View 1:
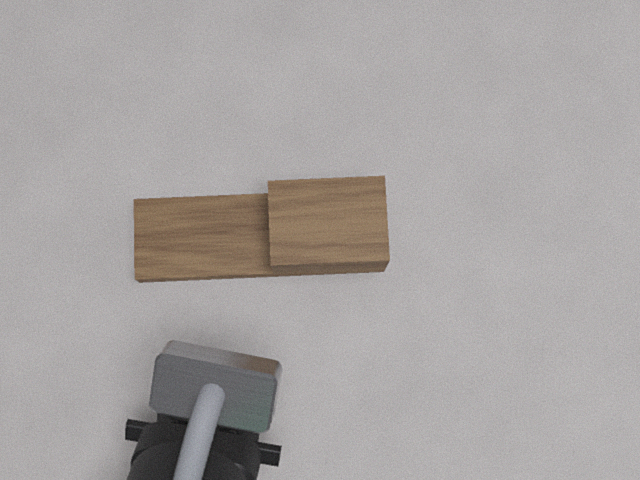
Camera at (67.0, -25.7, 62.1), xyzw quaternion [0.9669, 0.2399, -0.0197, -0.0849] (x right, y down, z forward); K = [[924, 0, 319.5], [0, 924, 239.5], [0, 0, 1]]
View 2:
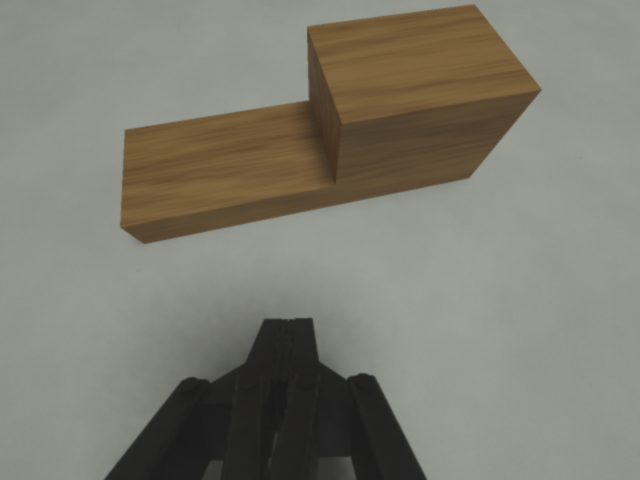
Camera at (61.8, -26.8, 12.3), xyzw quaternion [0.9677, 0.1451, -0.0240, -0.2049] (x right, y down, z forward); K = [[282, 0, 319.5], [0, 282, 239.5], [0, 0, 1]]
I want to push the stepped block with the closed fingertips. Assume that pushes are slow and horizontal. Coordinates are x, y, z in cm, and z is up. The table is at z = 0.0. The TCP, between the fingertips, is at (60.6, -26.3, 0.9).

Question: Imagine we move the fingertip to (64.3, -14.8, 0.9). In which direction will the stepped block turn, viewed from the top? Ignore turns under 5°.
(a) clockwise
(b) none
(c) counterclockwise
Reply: c

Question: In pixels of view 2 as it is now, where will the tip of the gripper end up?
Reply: (430, 139)

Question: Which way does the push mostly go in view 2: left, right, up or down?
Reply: up

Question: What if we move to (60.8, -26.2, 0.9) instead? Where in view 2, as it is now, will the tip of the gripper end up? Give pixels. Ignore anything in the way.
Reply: (297, 338)
